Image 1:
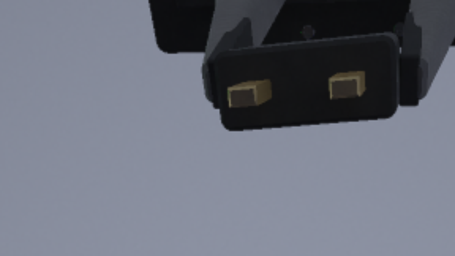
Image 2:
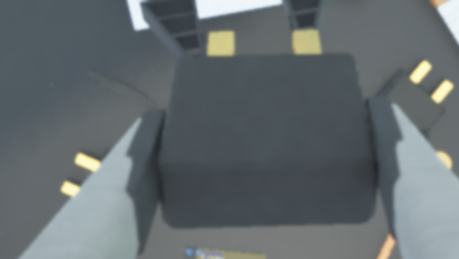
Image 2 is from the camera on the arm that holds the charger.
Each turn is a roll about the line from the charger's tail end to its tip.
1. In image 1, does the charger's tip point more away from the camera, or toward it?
toward
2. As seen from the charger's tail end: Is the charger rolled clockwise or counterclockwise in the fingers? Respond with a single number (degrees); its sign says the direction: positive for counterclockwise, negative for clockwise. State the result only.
-4
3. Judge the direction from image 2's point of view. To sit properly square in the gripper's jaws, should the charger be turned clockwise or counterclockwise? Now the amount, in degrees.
counterclockwise, 4°
